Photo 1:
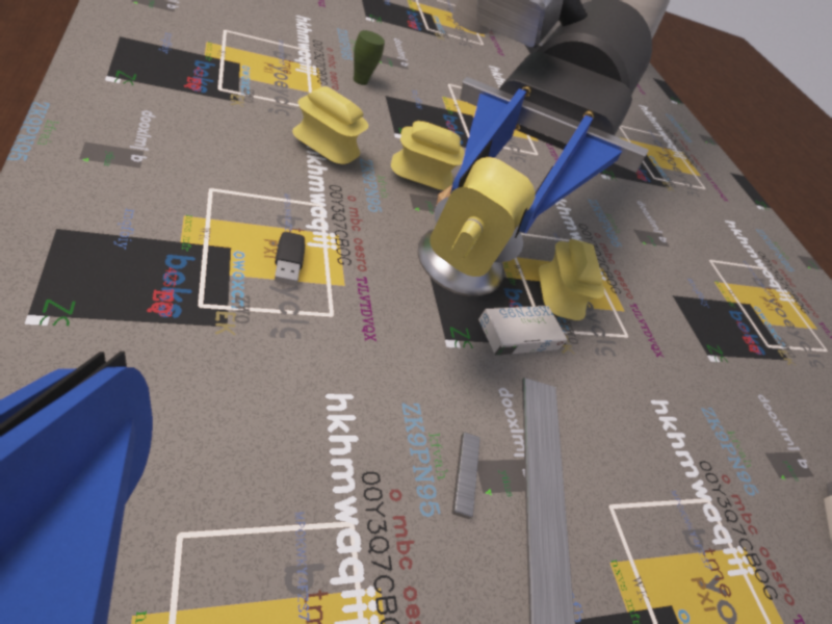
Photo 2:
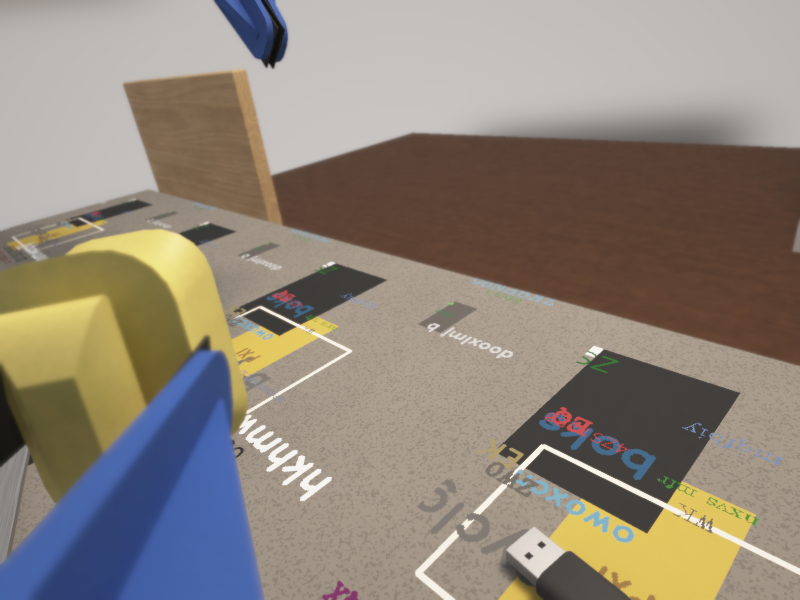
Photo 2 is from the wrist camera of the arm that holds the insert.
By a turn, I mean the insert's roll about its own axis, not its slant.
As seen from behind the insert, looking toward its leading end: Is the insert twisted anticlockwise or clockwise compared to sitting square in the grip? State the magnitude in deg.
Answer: anticlockwise, 11°
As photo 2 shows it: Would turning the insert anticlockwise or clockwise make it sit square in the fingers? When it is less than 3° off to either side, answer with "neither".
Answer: clockwise
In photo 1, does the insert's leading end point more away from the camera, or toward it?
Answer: toward
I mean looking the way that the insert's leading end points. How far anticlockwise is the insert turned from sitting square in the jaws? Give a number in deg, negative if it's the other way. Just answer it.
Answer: 11
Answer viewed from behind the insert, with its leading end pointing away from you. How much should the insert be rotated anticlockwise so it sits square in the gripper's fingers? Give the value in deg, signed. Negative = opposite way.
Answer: -11
